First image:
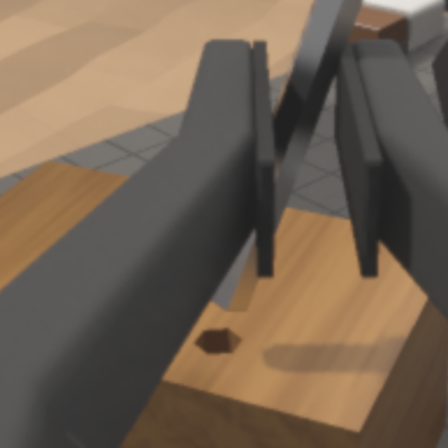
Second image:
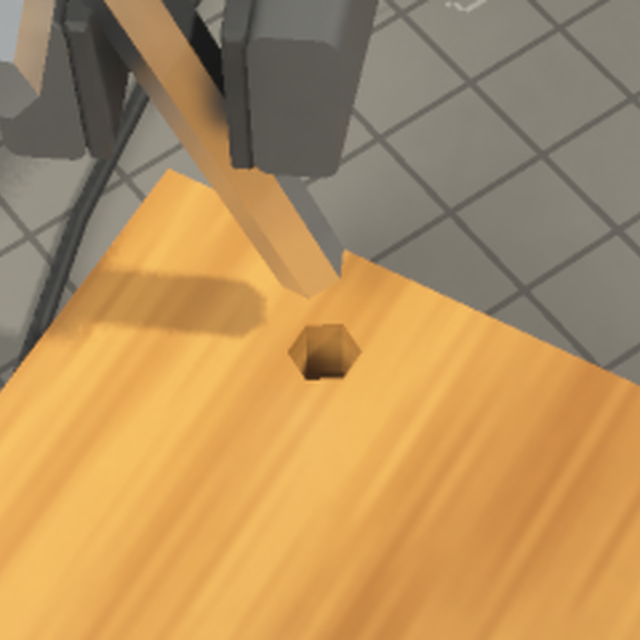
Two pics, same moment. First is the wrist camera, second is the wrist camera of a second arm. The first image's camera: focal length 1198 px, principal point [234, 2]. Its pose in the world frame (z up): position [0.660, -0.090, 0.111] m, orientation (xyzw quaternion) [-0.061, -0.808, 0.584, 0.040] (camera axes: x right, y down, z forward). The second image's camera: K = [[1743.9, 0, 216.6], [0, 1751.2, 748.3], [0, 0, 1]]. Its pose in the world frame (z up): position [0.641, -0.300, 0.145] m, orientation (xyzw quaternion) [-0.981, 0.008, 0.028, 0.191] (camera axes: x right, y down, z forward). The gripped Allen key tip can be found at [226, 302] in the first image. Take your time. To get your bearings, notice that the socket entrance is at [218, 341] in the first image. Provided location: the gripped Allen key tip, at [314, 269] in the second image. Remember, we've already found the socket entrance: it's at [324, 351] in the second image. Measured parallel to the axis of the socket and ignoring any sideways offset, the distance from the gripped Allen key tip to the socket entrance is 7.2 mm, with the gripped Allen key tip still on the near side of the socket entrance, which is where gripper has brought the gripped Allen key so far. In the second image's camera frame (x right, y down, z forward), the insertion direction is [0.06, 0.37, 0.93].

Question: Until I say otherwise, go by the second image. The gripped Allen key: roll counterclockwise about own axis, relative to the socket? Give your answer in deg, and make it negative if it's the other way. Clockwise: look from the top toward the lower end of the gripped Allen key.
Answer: 23
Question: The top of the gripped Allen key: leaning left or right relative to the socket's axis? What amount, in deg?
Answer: left, 20°
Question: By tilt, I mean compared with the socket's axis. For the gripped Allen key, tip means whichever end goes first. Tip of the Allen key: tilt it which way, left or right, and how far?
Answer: 20° to the left
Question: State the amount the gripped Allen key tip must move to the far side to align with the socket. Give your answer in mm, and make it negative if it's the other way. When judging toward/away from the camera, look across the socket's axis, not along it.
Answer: -2.7
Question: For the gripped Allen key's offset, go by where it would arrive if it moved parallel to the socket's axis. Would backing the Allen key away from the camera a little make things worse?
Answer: Yes
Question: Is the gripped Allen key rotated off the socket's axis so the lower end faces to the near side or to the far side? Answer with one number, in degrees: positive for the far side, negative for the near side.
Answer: 4
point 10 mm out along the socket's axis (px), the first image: [217, 270]
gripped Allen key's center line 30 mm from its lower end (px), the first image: [311, 72]
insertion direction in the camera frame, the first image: [0.01, 0.95, 0.31]
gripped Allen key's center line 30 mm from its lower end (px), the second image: [150, 22]
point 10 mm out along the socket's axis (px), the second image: [324, 275]
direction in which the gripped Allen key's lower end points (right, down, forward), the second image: [0.40, 0.28, 0.87]
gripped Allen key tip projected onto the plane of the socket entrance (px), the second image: [314, 324]
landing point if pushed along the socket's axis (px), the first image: [227, 353]
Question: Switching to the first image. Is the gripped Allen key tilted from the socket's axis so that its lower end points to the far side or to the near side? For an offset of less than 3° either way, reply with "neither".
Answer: near side
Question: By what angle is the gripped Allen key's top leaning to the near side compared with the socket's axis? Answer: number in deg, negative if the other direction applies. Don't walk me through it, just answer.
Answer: -6
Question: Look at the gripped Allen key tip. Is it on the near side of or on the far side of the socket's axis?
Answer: near side
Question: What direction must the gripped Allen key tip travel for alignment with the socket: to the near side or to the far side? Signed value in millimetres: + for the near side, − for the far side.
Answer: -2.6
